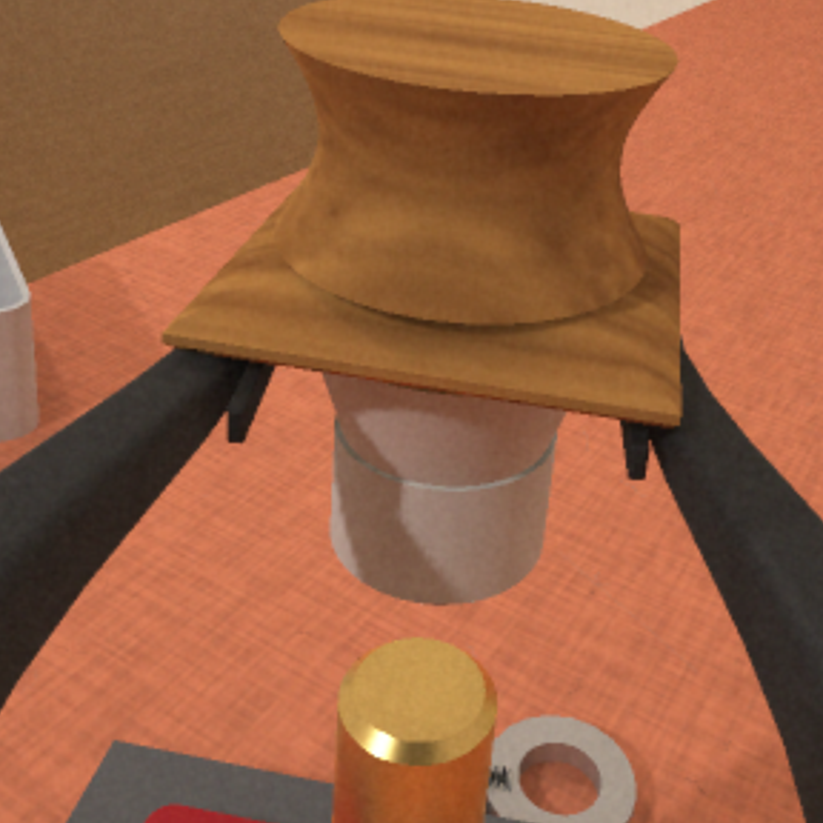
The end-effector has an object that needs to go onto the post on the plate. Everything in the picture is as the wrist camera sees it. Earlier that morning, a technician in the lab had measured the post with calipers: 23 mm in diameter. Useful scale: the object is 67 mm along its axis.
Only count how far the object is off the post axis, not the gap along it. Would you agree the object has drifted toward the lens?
Yes
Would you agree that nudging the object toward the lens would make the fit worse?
Yes
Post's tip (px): [419, 687]
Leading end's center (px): [437, 530]
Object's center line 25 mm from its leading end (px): [451, 364]
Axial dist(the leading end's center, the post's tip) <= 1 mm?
No
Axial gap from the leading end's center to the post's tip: 30 mm
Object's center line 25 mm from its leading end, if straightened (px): [451, 364]
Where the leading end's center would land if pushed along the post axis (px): [422, 702]
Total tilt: 0°
